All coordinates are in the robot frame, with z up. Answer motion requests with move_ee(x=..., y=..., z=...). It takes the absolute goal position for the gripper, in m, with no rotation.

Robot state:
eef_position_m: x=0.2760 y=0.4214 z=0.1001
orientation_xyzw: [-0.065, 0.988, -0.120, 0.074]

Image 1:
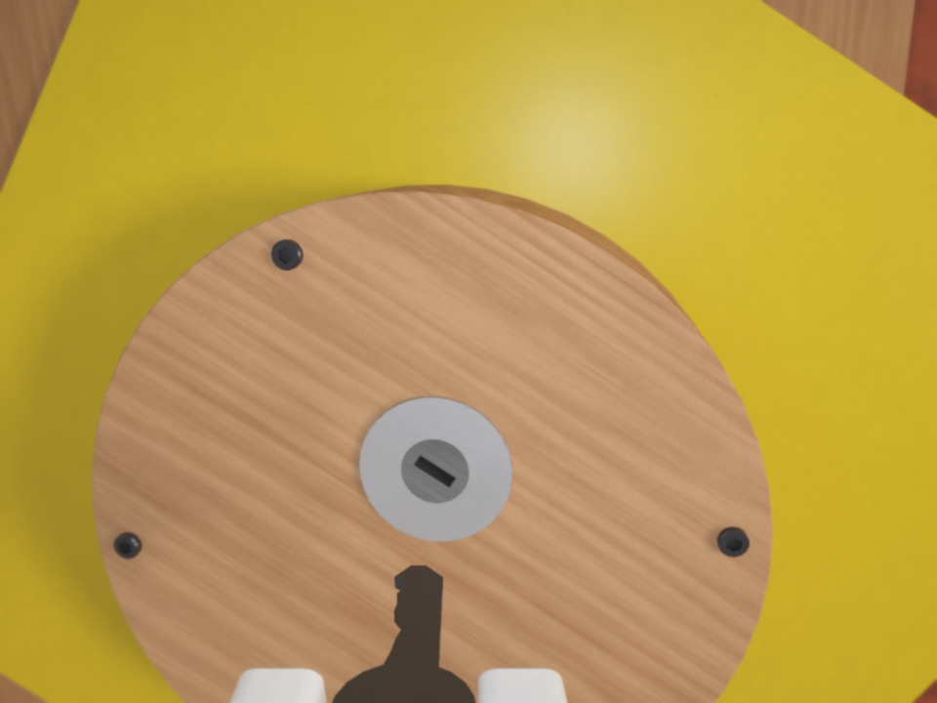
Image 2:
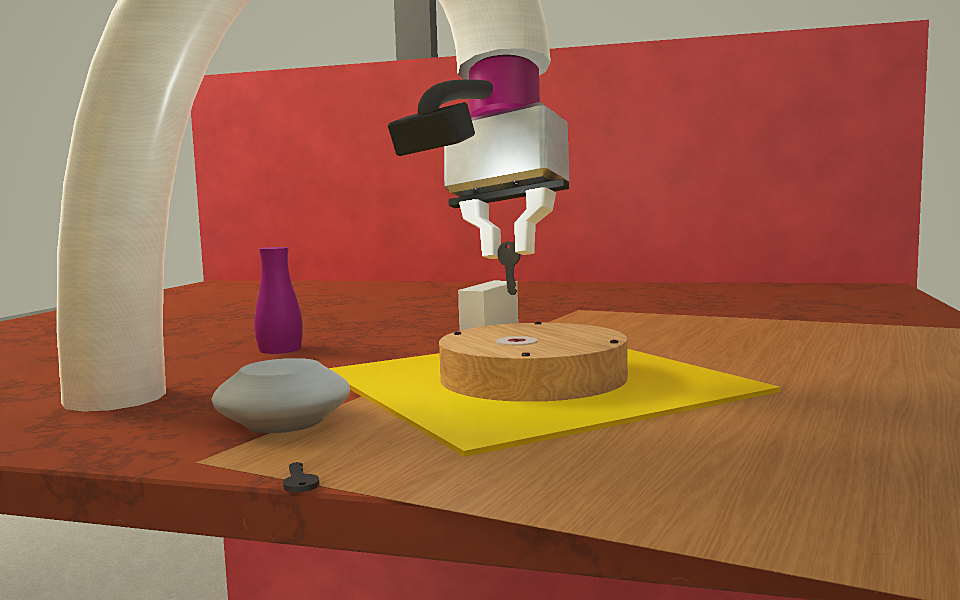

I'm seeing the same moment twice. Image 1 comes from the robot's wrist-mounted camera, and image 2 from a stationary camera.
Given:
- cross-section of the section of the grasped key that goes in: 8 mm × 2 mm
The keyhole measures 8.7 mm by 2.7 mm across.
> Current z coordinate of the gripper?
0.1001
